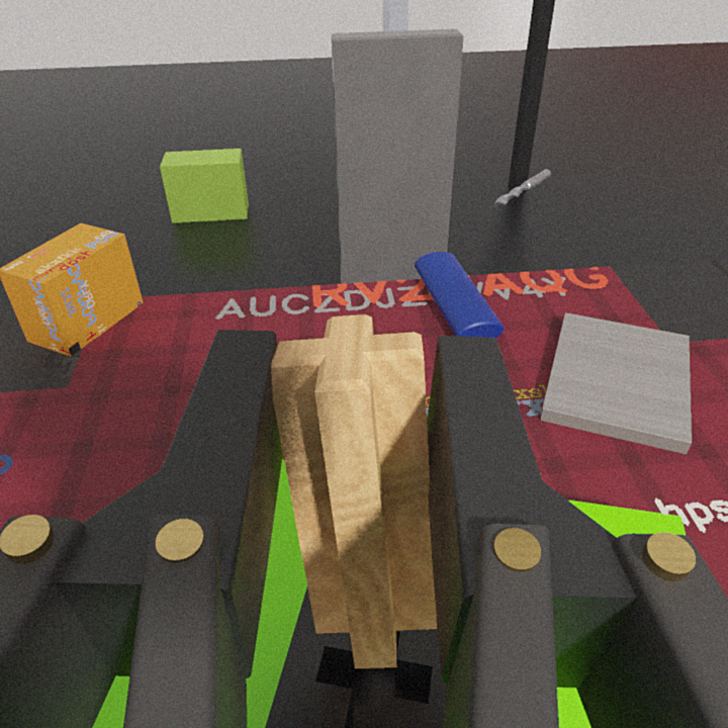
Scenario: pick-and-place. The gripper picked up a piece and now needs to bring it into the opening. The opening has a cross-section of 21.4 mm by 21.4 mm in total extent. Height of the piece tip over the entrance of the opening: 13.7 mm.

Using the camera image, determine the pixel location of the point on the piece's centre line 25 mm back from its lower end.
[364, 513]
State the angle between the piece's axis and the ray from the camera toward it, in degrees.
39.6
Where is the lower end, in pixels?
[376, 618]
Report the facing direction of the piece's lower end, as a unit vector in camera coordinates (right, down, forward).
[0.09, 0.87, 0.48]
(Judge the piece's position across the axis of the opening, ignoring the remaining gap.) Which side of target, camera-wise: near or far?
Far.
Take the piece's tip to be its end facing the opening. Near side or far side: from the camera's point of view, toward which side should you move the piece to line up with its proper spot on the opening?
Near side
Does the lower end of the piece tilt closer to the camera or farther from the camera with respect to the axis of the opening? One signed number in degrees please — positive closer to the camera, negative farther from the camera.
+9.8
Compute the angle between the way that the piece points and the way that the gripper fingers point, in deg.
104.3
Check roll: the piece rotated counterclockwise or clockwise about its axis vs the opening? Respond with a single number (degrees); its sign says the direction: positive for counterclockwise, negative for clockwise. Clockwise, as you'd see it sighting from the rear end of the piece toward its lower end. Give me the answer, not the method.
+10.4
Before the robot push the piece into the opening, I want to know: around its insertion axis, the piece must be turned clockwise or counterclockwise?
Clockwise
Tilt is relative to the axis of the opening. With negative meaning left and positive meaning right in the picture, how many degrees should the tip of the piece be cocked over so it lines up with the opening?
-4.5°
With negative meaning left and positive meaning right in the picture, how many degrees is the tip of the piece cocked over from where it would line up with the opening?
4.5°
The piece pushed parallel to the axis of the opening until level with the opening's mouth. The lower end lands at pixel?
[376, 656]
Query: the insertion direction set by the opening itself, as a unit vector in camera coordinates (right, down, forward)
[0.01, 0.78, 0.63]
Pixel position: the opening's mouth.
[374, 673]
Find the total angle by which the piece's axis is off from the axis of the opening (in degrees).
10.7
